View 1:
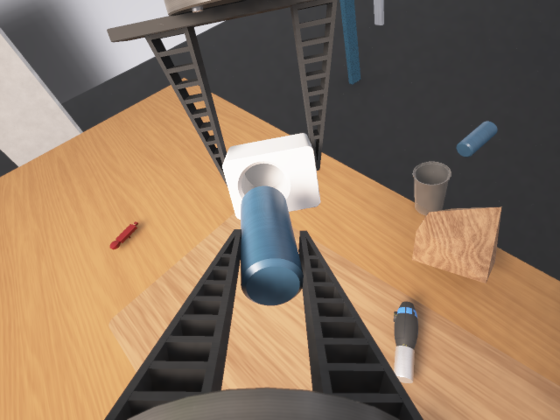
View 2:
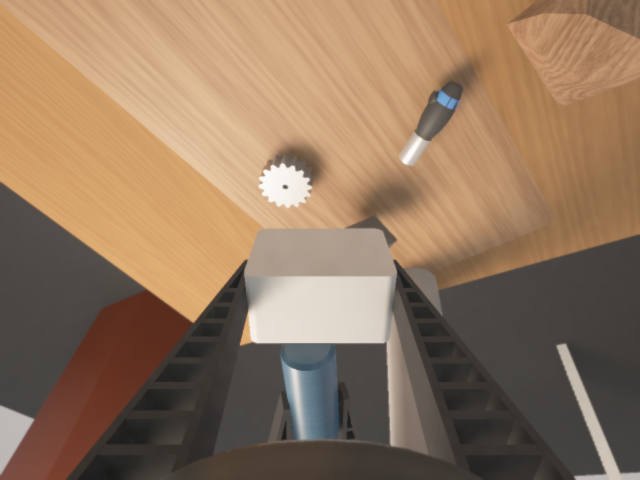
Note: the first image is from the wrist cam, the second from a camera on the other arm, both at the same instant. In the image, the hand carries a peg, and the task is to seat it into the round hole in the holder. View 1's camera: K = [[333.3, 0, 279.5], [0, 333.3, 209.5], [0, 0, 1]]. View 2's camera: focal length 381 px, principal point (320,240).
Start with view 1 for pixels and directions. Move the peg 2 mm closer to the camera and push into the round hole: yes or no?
No. Tilt the peg's tail end 4.3 deg left and 3.9 deg closer to the camera, pivoting on its tip. Then make that move, and guide it straight in.
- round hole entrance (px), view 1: (264,186)
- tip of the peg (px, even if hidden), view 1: (263,204)
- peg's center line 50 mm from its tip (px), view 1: (270,266)
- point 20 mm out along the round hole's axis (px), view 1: (263,201)
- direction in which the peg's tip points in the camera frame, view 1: [-0.10, -0.52, 0.85]
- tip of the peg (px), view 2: (307,345)
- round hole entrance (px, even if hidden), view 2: (307,311)
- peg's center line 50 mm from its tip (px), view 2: (314,415)
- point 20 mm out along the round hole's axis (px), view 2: (308,349)
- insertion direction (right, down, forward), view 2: [0.00, -0.90, -0.44]
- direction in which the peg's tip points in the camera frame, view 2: [-0.06, -0.85, -0.52]
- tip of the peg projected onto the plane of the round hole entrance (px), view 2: (306,309)
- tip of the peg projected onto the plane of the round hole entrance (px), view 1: (264,189)
